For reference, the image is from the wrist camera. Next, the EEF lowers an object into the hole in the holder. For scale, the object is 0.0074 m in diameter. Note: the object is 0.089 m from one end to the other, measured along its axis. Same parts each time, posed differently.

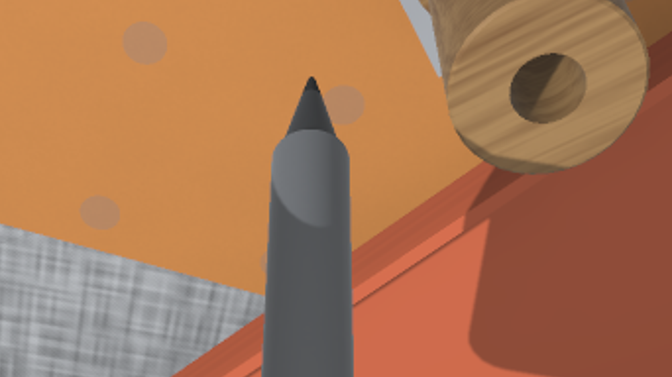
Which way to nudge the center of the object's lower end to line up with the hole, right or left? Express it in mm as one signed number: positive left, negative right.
-23.6

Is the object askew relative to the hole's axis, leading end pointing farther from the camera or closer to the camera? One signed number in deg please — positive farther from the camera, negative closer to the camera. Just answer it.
-7

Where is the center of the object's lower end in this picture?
(311, 79)

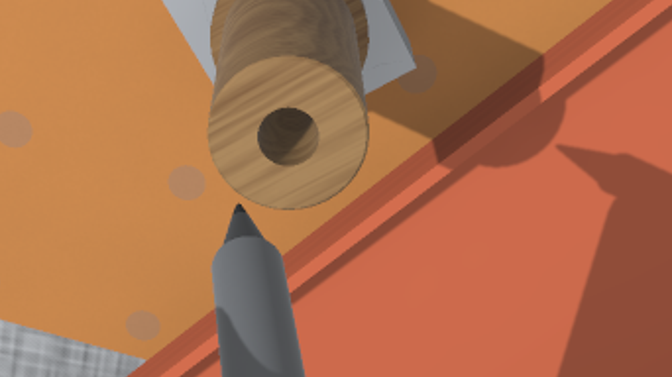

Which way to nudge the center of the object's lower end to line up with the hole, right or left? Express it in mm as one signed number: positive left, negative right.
-5.5

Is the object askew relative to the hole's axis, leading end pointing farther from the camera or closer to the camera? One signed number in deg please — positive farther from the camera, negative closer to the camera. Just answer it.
-2

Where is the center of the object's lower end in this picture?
(238, 206)
